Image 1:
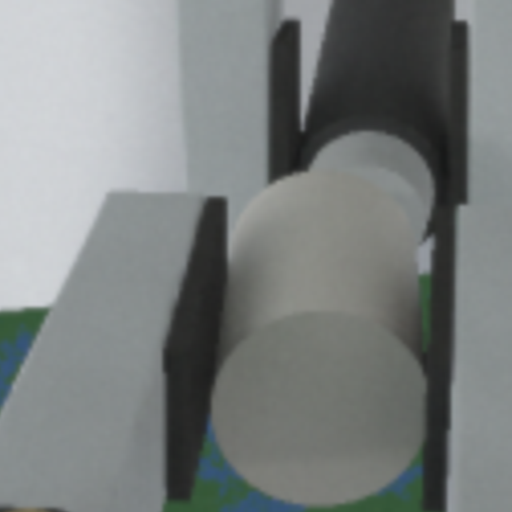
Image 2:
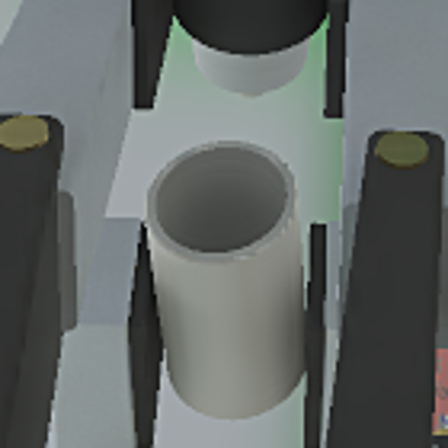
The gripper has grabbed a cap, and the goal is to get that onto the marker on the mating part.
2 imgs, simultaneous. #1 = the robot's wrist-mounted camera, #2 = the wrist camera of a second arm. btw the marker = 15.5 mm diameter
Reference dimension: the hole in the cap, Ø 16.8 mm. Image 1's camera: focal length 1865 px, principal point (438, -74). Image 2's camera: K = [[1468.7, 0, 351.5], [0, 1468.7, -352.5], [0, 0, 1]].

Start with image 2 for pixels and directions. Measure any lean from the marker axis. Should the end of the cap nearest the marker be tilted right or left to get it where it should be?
right

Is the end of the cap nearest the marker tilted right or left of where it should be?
left

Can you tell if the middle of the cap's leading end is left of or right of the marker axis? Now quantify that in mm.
4 mm left

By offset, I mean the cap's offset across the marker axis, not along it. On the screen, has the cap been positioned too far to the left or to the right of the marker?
It has been positioned too far to the left.

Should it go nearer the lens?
No

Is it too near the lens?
Yes
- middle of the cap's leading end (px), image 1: (323, 255)
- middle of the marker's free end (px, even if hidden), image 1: (362, 241)
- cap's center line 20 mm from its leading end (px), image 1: (321, 352)
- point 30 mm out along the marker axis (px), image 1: (345, 380)
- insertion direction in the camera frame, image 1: [0.02, -0.28, 0.96]
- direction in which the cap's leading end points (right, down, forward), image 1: [-0.05, -0.29, 0.96]
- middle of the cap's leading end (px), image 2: (221, 198)
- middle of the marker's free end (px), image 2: (251, 84)
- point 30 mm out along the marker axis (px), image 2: (250, 248)
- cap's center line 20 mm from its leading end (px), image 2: (232, 303)
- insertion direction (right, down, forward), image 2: [0.04, -0.88, -0.47]
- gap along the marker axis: 14 mm
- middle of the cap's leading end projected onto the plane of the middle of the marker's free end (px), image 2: (220, 115)
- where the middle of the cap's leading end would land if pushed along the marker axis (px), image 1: (333, 197)
